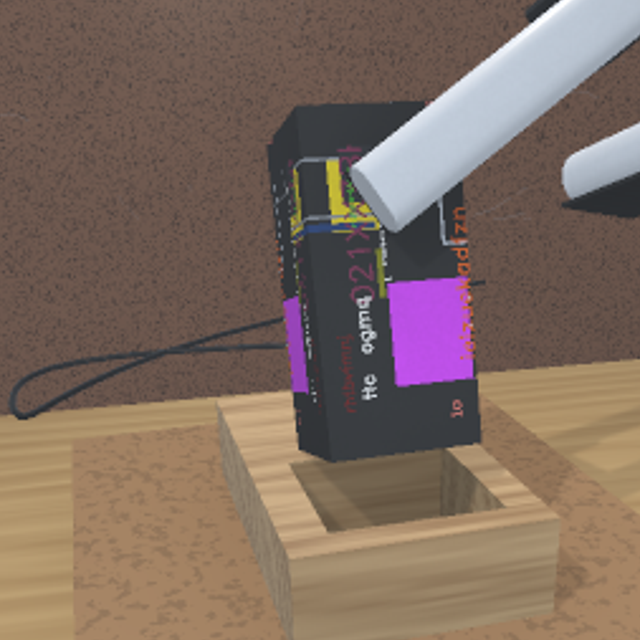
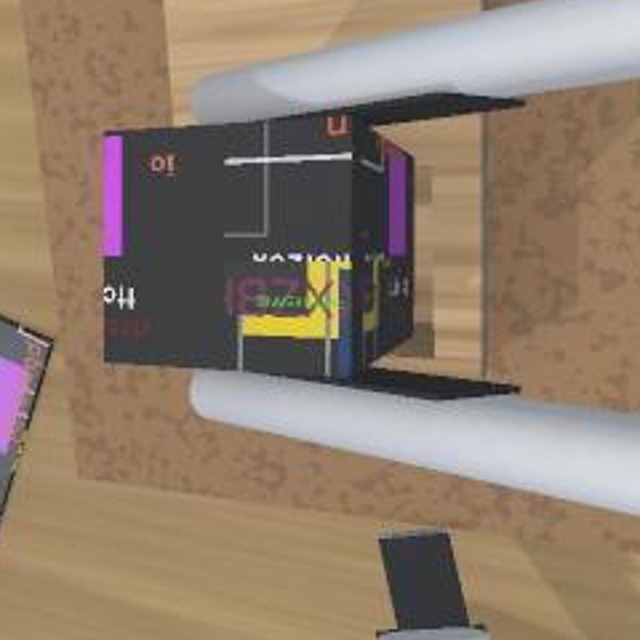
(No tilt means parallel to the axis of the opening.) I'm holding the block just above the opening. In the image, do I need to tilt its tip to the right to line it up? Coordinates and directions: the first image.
No
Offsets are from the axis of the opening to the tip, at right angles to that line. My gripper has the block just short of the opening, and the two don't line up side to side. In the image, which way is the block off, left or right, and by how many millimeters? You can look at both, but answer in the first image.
Left, 1 mm
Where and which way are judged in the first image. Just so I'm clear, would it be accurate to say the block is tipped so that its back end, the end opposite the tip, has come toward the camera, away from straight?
No
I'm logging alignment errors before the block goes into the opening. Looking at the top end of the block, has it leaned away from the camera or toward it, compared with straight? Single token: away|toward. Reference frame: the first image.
away
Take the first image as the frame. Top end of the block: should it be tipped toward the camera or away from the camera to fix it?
toward
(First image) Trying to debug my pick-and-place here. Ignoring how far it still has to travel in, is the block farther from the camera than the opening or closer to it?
Farther
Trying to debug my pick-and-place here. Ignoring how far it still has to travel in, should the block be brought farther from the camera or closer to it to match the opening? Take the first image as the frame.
Closer
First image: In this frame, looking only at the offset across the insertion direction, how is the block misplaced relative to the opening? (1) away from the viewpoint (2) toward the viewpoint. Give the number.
1
